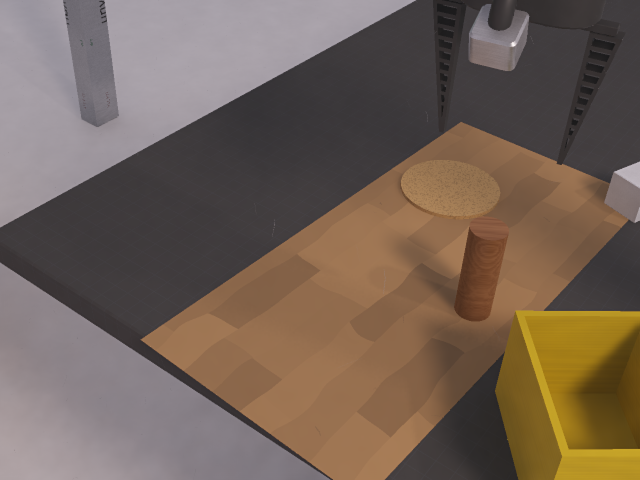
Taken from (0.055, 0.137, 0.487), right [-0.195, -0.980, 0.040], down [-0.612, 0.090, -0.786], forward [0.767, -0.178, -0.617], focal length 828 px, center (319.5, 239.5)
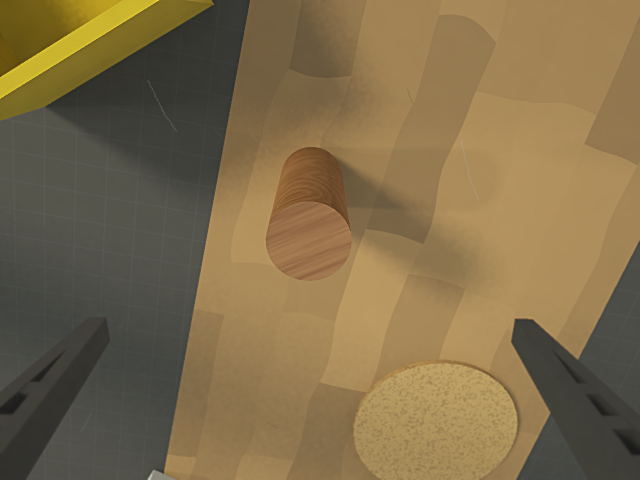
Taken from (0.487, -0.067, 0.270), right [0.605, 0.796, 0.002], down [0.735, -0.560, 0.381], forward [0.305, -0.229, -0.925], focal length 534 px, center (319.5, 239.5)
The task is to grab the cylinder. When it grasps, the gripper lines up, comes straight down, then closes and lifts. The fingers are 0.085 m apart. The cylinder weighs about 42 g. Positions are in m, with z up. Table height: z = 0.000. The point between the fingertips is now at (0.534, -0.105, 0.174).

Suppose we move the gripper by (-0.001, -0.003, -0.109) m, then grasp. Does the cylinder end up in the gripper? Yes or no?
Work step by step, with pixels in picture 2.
Open fingertips: (200, 185) and (413, 186)
Their height above the table: 0.065 m
Way in: clear.
The fingers overlap it by 0.024 m from their tips.
They only catch its edge, so the first finger pushes it aside.
Answer: No

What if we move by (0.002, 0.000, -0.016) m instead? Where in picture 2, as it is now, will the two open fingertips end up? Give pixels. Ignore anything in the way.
(137, 298) and (494, 299)

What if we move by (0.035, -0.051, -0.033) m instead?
(112, 436) and (388, 436)

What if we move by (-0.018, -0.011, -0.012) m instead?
(36, 272) and (413, 273)

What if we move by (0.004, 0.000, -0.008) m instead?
(136, 321) and (510, 322)
